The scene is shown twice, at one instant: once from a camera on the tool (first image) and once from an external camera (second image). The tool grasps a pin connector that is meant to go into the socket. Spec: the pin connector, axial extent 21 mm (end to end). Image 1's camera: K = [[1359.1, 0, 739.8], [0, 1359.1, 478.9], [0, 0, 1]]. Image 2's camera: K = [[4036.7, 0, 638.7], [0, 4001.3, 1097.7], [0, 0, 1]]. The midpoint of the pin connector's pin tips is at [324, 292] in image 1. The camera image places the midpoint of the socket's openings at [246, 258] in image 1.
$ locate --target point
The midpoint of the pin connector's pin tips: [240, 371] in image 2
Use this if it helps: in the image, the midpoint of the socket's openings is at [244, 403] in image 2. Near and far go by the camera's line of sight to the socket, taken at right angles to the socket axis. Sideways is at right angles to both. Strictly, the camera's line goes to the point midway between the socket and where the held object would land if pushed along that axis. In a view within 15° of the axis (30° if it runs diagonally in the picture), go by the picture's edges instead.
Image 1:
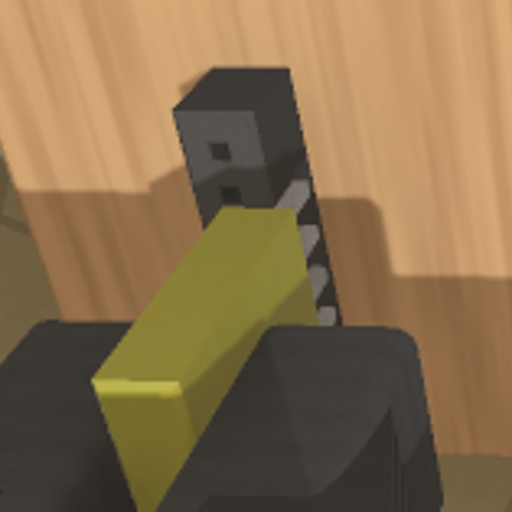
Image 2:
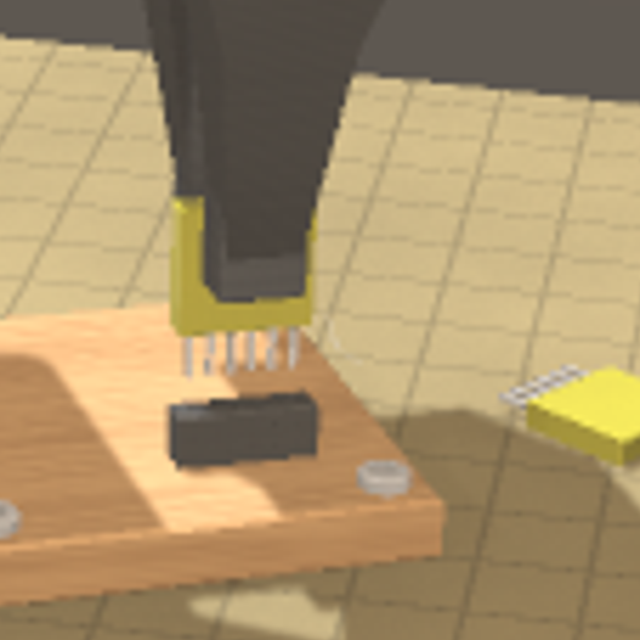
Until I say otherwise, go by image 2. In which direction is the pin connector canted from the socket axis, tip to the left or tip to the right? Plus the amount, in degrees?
0 degrees
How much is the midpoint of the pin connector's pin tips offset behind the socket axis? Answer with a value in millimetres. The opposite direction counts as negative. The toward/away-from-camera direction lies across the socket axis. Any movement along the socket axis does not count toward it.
5
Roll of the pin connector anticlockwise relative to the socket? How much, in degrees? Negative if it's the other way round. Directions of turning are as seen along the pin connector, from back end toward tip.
0
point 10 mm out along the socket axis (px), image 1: [180, 353]
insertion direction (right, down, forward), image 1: [0.04, -0.61, 0.79]
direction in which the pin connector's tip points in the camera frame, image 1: [0.04, -0.61, 0.79]
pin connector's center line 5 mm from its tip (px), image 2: [241, 332]
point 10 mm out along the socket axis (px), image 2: [246, 324]
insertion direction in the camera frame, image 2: [-0.08, 0.82, 0.56]
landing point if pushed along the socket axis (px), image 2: [239, 385]
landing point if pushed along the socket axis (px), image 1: [333, 276]
